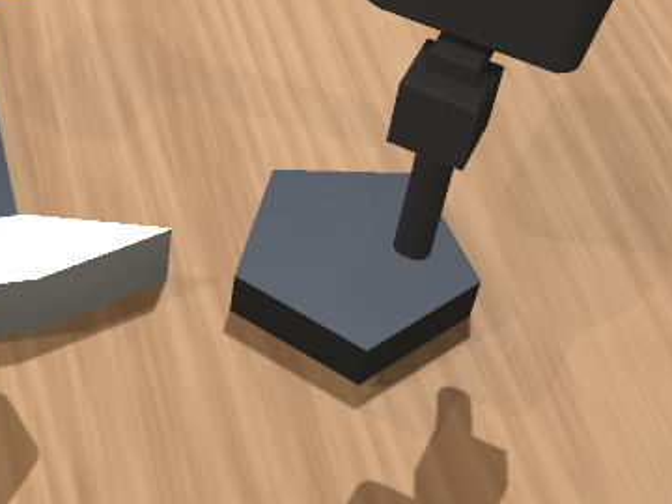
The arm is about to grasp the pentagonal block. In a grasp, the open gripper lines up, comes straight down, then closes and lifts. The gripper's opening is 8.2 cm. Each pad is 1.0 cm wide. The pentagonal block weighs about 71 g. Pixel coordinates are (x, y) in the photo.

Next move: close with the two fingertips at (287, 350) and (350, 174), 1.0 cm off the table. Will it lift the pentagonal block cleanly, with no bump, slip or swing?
Yes.
